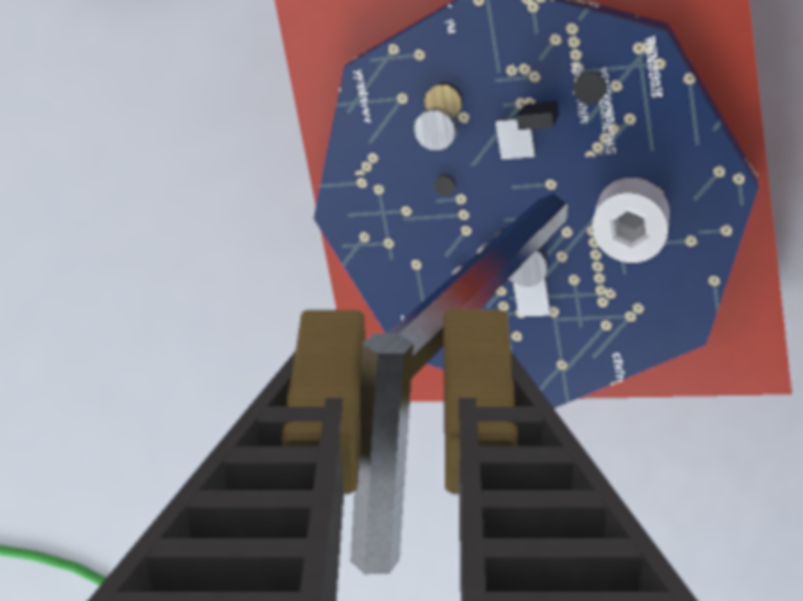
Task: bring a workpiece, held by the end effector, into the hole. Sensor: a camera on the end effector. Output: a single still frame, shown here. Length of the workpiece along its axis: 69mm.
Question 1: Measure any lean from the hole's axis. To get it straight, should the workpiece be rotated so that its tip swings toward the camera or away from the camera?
Toward the camera
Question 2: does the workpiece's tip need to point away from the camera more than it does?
no
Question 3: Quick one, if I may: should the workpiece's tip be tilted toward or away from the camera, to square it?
Toward
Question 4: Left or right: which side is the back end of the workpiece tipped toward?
Left
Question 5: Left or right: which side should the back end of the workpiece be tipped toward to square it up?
Right
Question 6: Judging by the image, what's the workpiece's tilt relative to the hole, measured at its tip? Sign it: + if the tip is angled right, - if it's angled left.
9°
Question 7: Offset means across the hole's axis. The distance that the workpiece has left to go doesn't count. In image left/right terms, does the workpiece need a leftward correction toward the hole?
No
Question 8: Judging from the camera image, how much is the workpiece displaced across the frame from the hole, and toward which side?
13.1 mm toward the left
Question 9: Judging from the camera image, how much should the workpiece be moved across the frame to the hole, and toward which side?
13.1 mm toward the right
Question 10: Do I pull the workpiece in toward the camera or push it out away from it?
Push it out away from the camera, 4.2 mm.
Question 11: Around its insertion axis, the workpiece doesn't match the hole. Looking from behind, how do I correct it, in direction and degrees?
Counter-clockwise by 12°
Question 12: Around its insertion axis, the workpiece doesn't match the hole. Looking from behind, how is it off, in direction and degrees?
Clockwise by 12°
